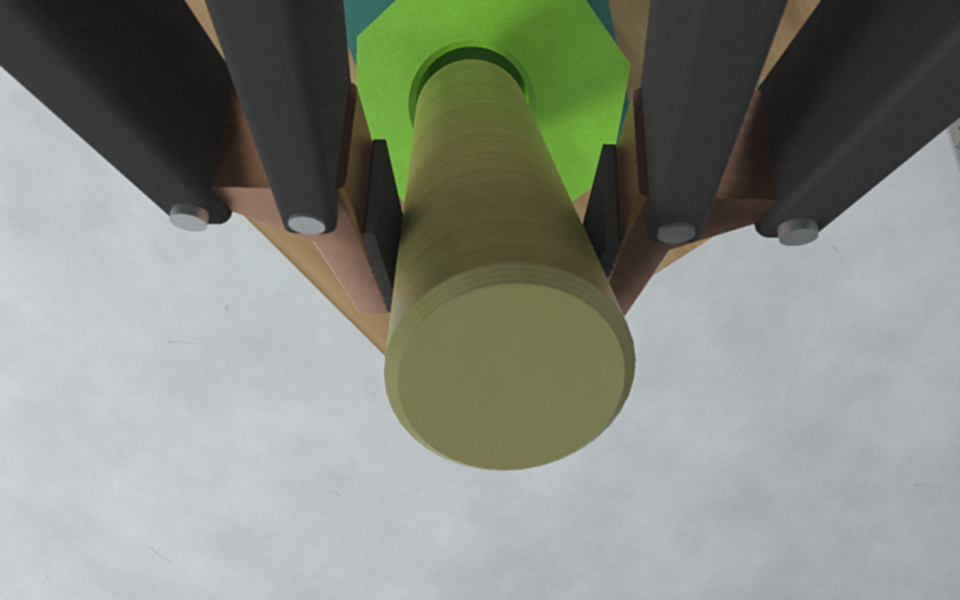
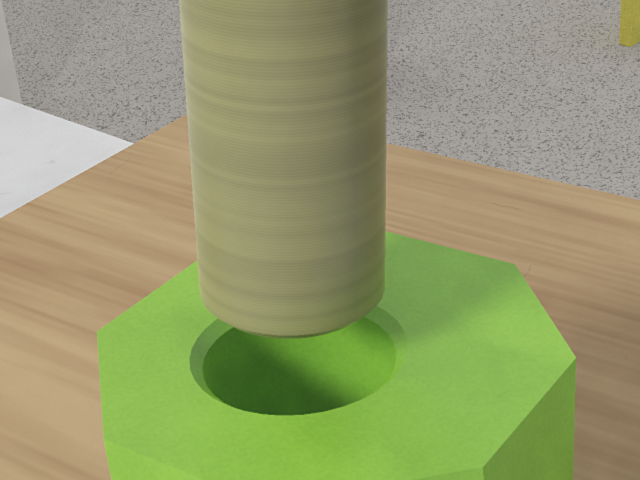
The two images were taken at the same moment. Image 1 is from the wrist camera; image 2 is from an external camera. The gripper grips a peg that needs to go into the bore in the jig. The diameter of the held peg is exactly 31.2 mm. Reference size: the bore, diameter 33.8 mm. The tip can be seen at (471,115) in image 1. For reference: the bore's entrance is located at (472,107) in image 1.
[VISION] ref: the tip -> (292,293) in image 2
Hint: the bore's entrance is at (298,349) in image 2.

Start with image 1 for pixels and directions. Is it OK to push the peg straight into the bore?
Not yet. Tilt the peg's back end 3 deg left, pivoting on its tip. Then push it straight in.
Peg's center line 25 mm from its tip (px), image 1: (475,141)
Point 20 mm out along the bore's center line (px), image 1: (470,124)
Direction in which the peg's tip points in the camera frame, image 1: [-0.05, -0.48, 0.87]
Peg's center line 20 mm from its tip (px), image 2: (289,187)
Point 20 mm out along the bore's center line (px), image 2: (288,248)
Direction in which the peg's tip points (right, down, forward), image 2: [0.02, 0.88, 0.48]
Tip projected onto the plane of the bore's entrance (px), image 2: (298,348)
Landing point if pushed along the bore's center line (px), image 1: (472,106)
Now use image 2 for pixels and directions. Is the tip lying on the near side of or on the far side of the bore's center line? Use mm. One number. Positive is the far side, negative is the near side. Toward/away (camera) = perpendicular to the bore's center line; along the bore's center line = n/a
+0.2
